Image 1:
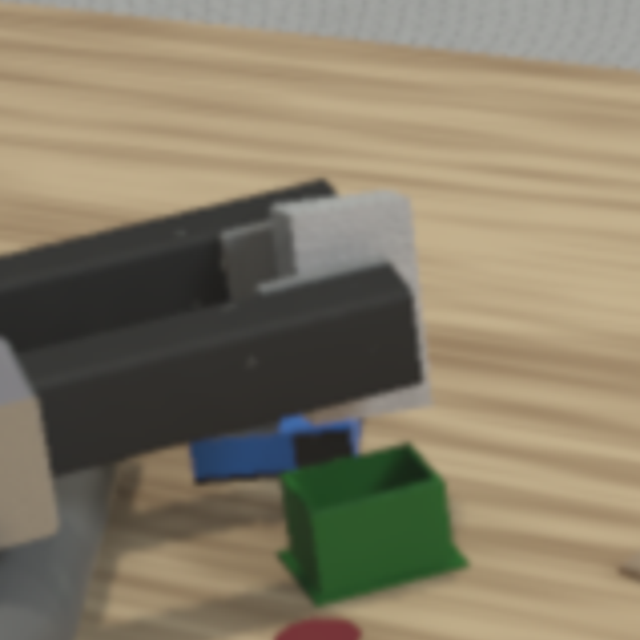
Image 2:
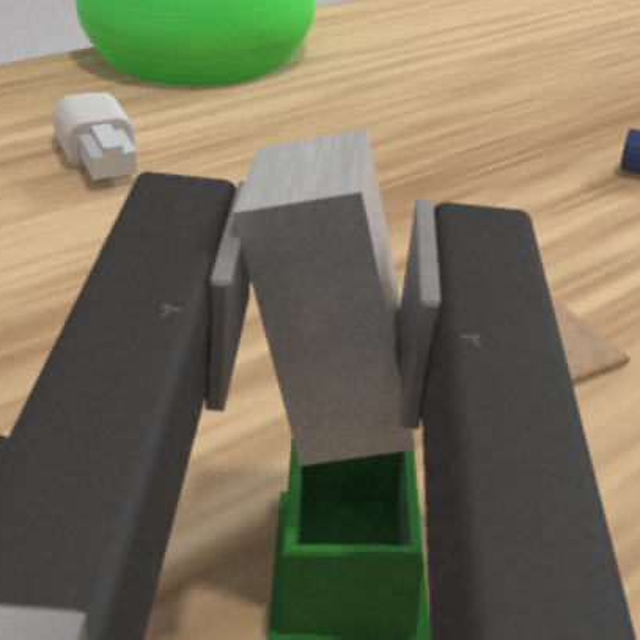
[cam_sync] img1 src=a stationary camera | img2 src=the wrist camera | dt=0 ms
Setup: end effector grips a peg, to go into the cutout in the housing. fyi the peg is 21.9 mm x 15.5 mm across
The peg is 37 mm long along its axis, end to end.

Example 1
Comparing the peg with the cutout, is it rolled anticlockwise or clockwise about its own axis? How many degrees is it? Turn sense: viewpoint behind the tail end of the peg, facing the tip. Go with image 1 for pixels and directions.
clockwise, 2 degrees

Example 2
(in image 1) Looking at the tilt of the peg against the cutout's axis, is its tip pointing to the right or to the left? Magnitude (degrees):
left, 1 degree

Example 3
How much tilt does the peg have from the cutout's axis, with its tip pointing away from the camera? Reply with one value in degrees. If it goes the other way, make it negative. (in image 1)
-14

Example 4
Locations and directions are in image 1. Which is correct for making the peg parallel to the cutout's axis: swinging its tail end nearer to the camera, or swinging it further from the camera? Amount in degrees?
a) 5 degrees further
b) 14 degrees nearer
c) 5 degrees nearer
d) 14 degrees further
b
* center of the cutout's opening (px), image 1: [361, 476]
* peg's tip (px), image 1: [361, 409]
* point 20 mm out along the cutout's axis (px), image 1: [349, 375]
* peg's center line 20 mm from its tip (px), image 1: [350, 298]
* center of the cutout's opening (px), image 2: [353, 485]
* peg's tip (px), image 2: [360, 407]
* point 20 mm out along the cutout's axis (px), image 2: [358, 375]
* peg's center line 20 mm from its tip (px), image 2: [332, 285]
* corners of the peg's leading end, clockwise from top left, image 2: [312, 372], [412, 356], [415, 449], [299, 465]
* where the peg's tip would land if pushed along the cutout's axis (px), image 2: [356, 477]
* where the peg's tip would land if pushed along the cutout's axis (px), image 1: [370, 475]
